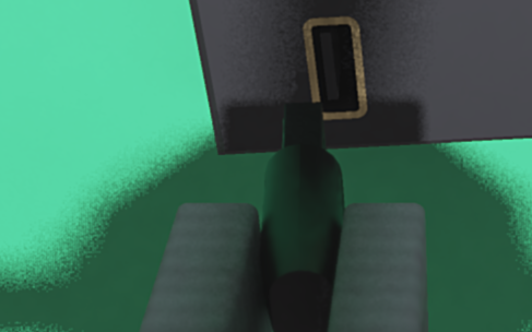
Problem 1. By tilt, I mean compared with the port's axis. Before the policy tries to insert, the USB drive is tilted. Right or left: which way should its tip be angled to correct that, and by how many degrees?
Right, 3 degrees

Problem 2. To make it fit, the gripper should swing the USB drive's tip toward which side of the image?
Right

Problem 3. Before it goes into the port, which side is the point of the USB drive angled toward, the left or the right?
It's angled toward the left.

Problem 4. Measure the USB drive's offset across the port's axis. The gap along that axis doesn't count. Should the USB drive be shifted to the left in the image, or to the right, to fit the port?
It should be shifted to the right.

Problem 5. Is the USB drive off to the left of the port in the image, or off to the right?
It's off to the left.

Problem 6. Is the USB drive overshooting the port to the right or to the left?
left

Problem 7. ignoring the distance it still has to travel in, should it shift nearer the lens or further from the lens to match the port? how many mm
nearer the lens, 3.6 mm

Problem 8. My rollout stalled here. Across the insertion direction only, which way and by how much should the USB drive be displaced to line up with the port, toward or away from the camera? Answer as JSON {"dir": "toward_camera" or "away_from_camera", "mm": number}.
{"dir": "toward_camera", "mm": 3.6}

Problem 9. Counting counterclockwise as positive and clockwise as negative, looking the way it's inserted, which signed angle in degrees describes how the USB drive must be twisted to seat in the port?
2°
